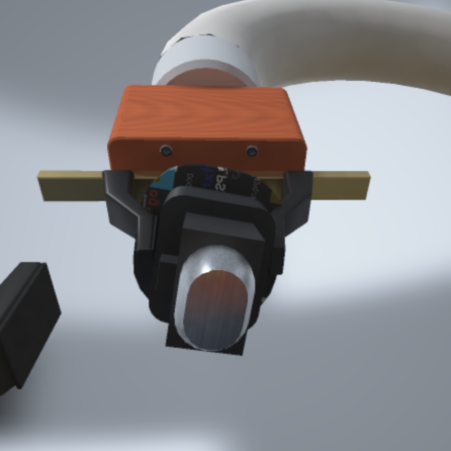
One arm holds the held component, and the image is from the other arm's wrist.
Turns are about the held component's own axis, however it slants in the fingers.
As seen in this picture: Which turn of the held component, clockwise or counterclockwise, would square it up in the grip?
counterclockwise
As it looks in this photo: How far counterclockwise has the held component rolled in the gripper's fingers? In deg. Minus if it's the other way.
-10.3
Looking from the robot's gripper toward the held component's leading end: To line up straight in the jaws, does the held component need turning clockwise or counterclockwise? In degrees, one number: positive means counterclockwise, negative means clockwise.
-10.3
